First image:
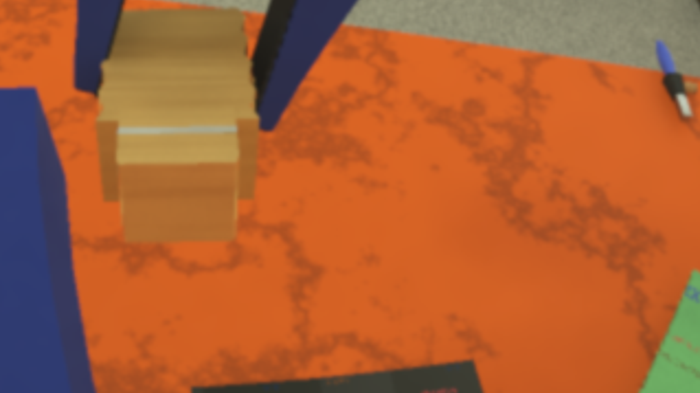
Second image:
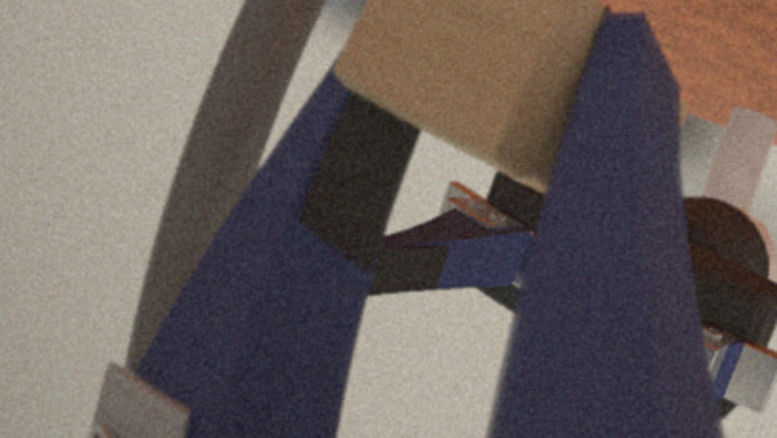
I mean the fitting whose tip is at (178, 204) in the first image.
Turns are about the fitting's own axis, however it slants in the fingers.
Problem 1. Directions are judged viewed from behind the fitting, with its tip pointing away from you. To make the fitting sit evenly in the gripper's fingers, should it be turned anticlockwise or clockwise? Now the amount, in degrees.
Anticlockwise, 18 degrees
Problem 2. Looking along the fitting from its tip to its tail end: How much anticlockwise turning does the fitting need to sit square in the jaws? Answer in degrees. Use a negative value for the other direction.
-18
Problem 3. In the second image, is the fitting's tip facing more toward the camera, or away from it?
Away
